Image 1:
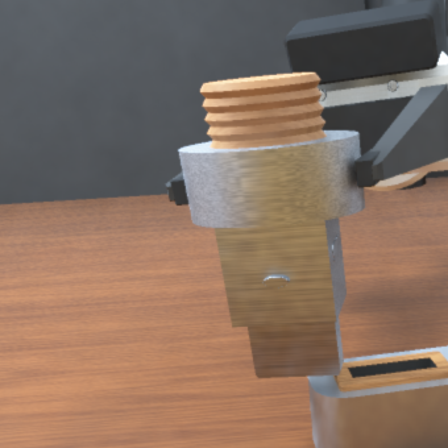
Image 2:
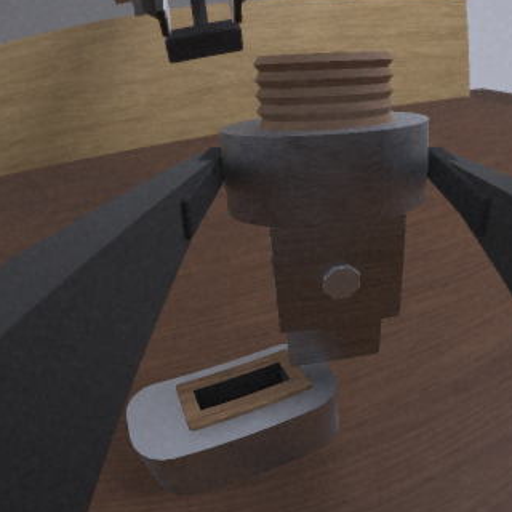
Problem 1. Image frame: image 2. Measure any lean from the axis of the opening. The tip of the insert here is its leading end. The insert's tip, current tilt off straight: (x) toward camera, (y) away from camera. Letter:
x

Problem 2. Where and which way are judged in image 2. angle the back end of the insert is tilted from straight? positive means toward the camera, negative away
-2°

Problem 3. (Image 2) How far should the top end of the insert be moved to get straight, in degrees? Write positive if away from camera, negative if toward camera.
-2°

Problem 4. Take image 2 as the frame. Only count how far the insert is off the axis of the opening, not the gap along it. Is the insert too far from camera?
Yes

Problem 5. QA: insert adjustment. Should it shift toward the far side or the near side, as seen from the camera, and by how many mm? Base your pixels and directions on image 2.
Near side, 7.7 mm

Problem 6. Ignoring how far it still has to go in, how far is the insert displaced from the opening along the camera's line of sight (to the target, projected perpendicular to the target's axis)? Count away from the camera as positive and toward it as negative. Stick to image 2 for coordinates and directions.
+7.7 mm

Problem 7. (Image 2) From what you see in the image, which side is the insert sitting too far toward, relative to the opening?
The right

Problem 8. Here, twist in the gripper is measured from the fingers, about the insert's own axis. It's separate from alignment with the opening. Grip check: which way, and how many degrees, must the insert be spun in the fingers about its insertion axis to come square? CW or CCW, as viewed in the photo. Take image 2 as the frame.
CW 8°

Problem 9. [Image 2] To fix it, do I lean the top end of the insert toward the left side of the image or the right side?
Left side

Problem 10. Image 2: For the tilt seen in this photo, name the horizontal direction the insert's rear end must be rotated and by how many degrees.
Left, 3°

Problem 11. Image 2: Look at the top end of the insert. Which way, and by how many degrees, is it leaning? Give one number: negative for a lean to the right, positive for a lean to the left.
-3°

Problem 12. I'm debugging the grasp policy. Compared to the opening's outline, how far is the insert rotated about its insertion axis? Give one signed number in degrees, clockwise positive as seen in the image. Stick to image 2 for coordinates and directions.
18°

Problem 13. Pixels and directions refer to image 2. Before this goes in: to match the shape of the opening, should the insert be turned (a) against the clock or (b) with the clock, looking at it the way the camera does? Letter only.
a
